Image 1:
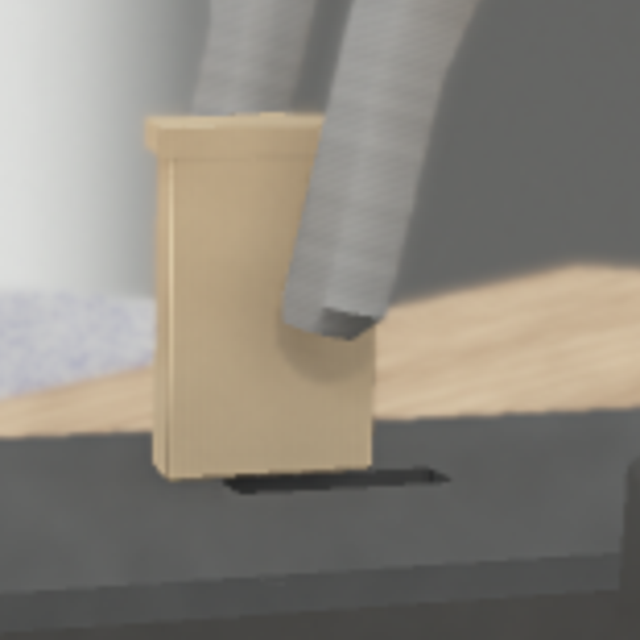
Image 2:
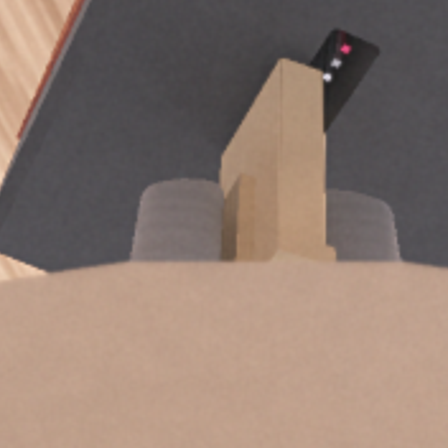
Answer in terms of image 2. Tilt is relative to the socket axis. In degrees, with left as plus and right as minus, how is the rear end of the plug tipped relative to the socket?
-6°
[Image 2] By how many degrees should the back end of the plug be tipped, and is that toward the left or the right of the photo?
6°, toward the left.
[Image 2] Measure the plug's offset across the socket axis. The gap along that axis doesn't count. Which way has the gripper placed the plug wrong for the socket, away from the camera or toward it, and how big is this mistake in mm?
Away from the camera, 3 mm.
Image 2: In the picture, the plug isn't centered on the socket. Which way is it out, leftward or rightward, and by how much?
Leftward, 5 mm
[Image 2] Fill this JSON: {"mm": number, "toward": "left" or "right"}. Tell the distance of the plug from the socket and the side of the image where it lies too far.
{"mm": 5, "toward": "left"}
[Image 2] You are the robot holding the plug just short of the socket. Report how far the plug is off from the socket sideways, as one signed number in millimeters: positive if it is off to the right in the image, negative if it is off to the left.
-5 mm
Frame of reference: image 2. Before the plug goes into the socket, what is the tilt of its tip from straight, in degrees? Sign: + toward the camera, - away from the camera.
+2°
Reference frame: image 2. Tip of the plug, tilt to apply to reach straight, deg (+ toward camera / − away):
-2°
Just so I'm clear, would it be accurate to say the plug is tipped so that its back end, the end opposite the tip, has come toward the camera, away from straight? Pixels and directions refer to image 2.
No
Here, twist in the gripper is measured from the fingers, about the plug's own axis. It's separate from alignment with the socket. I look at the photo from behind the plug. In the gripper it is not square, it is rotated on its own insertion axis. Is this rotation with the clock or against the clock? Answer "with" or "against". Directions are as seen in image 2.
with
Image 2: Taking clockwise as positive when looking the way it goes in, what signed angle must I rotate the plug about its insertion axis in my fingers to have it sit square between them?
-19°
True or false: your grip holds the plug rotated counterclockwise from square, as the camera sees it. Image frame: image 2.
False
